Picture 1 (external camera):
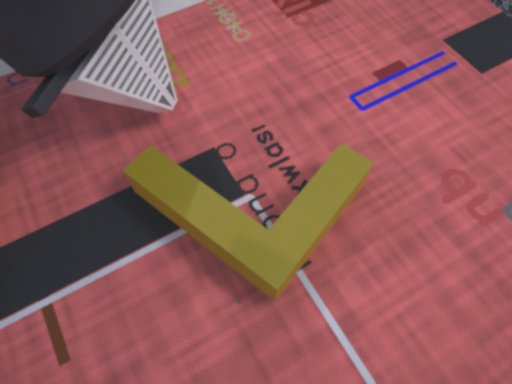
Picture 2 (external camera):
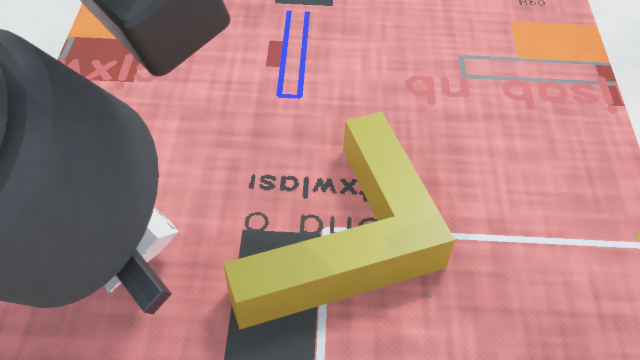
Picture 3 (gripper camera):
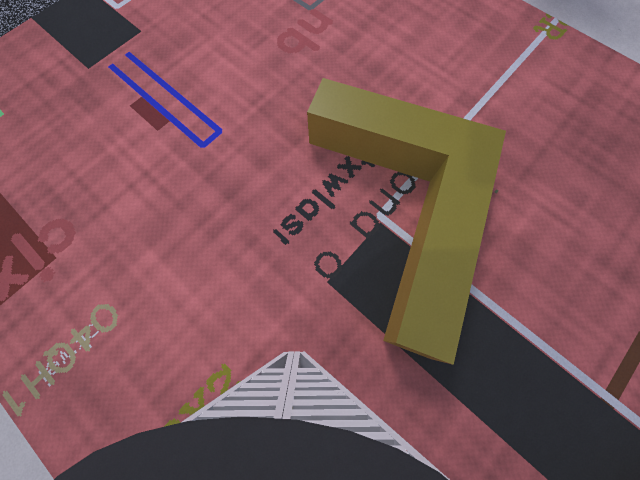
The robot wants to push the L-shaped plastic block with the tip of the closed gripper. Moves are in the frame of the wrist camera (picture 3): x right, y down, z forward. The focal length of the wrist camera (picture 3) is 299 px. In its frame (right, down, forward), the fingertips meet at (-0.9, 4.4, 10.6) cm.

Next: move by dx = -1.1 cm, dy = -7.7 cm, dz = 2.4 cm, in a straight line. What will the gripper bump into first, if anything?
Nothing

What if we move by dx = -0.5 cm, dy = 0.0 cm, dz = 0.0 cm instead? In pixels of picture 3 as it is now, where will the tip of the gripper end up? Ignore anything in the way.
(279, 365)
